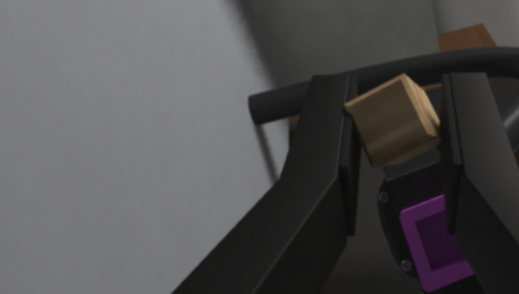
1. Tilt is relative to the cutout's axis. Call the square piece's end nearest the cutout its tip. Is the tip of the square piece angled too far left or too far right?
Too far right
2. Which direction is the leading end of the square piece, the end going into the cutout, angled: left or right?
right
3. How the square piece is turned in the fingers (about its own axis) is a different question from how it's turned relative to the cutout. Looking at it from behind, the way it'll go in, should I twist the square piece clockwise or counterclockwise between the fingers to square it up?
clockwise
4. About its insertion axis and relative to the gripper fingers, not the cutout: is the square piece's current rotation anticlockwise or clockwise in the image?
anticlockwise
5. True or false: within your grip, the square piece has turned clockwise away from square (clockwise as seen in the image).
False
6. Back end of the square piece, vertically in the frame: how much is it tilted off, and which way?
4°, down
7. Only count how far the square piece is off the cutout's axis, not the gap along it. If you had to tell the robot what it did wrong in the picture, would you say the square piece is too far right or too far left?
I'd say it's too far left.
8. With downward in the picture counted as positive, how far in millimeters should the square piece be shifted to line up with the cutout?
+31 mm
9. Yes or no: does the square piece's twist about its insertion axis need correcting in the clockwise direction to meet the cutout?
Yes
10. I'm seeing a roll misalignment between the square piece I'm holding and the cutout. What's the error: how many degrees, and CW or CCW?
6° CCW
